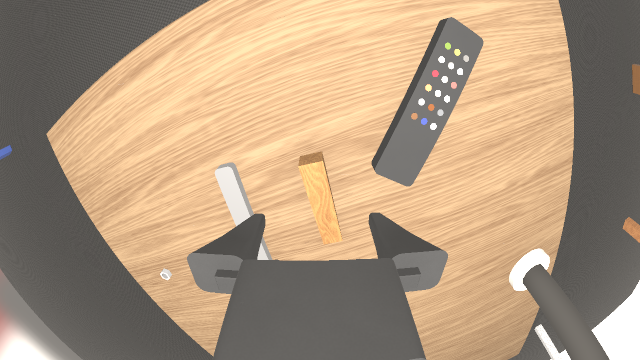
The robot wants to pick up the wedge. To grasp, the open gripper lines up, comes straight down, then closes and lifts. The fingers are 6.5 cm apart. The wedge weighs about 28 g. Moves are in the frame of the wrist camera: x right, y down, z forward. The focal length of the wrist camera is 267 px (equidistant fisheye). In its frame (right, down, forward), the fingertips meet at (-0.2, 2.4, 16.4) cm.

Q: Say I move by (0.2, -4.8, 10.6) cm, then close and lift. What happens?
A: It's held firmly, and lifts cleanly.

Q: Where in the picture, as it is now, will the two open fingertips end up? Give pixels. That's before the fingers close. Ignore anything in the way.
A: (288, 157) and (351, 156)
